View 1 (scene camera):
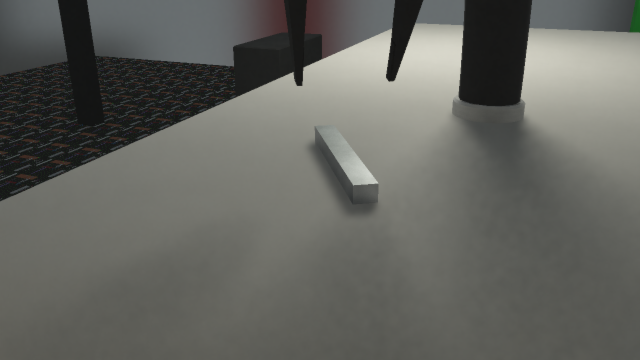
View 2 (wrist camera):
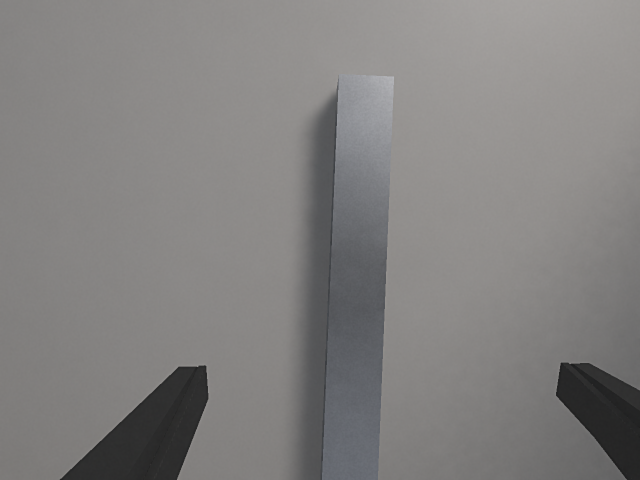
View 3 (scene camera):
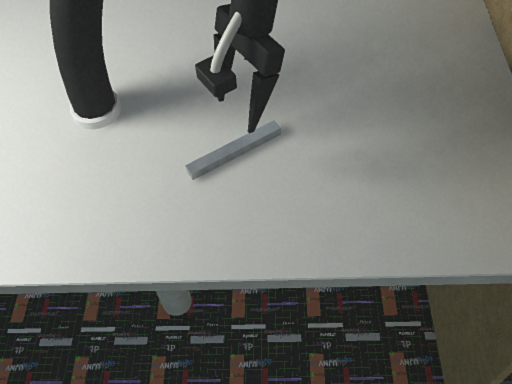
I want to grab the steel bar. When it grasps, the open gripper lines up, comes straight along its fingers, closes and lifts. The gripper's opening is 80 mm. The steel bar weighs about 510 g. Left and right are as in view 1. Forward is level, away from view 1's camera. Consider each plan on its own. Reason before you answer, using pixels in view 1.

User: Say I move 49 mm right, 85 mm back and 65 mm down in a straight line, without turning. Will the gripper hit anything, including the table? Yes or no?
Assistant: Path of the gripper's tip: (345, 81) to (408, 184)
Height above the table: 86 mm to 20 mm
Nothing is in the way.
Answer: No

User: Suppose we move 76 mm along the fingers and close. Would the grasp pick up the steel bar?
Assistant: Open fingertips: (298, 155) and (377, 149)
Their height above the table: 12 mm
Way in: clear.
The fingers overlap it by 6 mm from their tips.
Width at the pads: 21 mm
Once gripped, the pads press on it head-on.
Weight: about 510 g
Center of mass: (341, 158)
The pads can hold that.
Answer: Yes.

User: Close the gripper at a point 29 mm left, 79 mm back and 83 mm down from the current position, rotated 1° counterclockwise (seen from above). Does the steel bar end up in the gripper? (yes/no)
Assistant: Open fingertips: (263, 207) and (358, 197)
Their height above the table: 2 mm
Way in: a finger hits the steel bar at (363, 184).
Answer: no

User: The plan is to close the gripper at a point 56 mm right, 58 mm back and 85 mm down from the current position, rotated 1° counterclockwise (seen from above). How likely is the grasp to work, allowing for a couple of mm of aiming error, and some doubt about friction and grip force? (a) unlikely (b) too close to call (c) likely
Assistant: Open fingertips: (366, 198) and (452, 189)
Their height above the table: 1 mm
Way in: a finger hits the steel bar at (370, 184).
Answer: a
